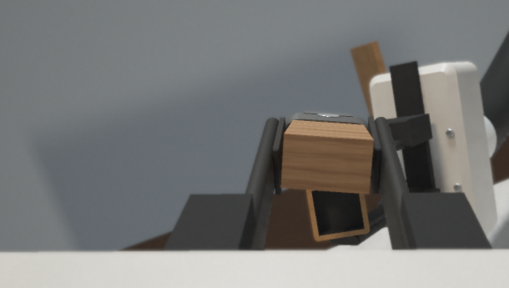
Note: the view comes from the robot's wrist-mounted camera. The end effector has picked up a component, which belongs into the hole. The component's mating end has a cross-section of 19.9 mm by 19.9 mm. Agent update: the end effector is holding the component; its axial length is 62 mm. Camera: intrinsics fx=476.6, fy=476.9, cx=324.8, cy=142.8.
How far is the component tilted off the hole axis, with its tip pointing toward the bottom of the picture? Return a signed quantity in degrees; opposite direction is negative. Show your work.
Tip at [326, 135]
50 mm back along its center line: [326, 156]
If it were straight, that would be at [324, 145]
The difference has a component of 10.9 px toward the bottom of the picture
At about 3.08 px/mm, that's 10.9 / 3.08 = 3.5 mm
Its back end leans asin(3.5 / 50) = 4° that way, so its tip points toward the top of the picture
Answer: -4
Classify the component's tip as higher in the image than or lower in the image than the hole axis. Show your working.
Tip at [326, 135], hole at [338, 210]
Gap along the axis ≈ 2.6 mm
Pushed straight in, it lands at [326, 135]
Its miss has a component of 75.0 px toward the top of the picture
Scale that way ≈ 2.28 px/mm
Offset = 75.0 / 2.28 = 32.9 mm
Answer: Higher
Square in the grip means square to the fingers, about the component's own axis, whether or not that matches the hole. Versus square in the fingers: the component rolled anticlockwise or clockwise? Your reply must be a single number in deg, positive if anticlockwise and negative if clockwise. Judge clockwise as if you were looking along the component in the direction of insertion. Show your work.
Across its tip, its midline runs from [304, 133] to [348, 136]
Square in the fingers, that would run from [304, 135] to [348, 135]
So it's rolled about 4° clockwise
Answer: -4
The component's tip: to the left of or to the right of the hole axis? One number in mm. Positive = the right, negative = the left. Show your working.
Tip at [326, 135], hole at [338, 210]
Gap along the axis ≈ 2.6 mm
Pushed straight in, it lands at [326, 135]
Its miss has a component of 11.3 px to the left
Scale that way ≈ 2.3 px/mm
Offset = 11.3 / 2.3 = 4.9 mm
Answer: -4.9
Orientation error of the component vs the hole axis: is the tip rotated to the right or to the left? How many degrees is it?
Left, 1°
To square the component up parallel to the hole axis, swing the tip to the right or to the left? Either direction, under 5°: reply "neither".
neither
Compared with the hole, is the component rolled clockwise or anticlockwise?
Clockwise
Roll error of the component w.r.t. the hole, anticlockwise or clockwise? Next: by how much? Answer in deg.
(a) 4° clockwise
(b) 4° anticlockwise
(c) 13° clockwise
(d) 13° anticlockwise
c
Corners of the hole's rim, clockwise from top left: [311, 191], [357, 183], [364, 228], [318, 236]
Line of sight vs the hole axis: 13°
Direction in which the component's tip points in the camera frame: [0.00, -0.15, 0.99]
